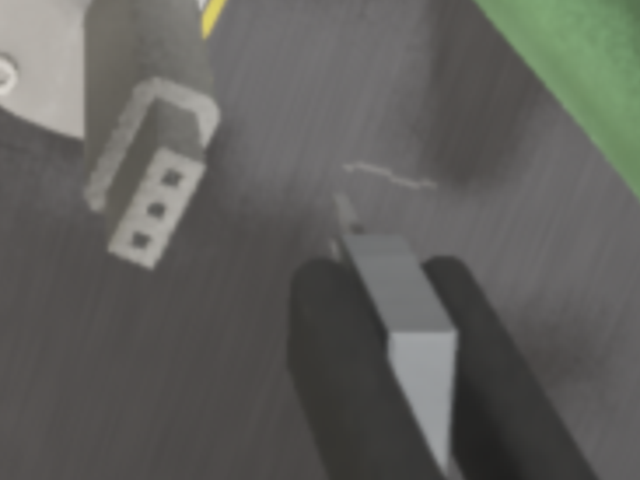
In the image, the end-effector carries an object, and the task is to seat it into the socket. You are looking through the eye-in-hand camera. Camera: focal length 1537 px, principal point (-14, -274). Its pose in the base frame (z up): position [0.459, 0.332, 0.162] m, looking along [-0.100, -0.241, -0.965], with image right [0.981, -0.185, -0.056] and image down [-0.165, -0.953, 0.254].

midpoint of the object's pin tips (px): (336, 239)
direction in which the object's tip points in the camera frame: [-0.03, -0.21, 0.98]
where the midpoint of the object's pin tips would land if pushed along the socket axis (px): (312, 154)
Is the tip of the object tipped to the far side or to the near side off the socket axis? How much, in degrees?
far side, 2 degrees
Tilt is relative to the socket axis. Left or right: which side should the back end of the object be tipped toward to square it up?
Left
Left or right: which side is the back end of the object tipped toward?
Right
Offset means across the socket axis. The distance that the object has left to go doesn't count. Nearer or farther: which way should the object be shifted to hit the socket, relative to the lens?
Farther
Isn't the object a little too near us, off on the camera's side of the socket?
Yes
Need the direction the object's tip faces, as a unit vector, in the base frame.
[-0.10, -0.03, -0.99]
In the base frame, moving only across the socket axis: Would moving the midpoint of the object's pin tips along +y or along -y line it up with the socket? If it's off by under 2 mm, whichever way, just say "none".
-y
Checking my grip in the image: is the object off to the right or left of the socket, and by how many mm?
Right, 14.5 mm
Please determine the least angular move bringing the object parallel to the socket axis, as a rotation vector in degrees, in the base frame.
[2, -6, 0]
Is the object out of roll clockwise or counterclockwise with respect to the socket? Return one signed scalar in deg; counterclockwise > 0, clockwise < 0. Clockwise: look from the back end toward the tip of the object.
+23
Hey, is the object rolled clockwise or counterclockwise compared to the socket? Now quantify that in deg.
counterclockwise, 23 degrees
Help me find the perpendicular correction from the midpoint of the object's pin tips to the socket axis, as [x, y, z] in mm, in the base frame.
[-14.5, -3.6, 0.0]
